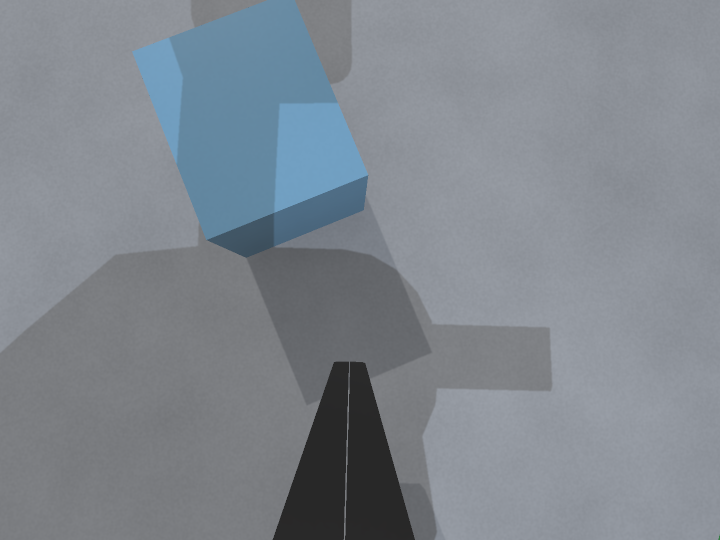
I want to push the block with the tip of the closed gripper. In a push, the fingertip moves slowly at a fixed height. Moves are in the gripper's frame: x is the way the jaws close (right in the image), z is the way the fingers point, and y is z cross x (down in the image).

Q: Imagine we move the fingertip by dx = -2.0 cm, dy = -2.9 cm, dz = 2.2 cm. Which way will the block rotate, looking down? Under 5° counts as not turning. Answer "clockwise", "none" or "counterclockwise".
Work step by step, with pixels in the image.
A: The push goes from (349, 370) to (247, 168).
In the image, it goes mostly up.
The center of mass is at (265, 143). Projected to the push's height, it's at (255, 124).
The push's line passes left of the center of mass.
Pushing up, left of the center of mass, turns it clockwise.
Answer: clockwise
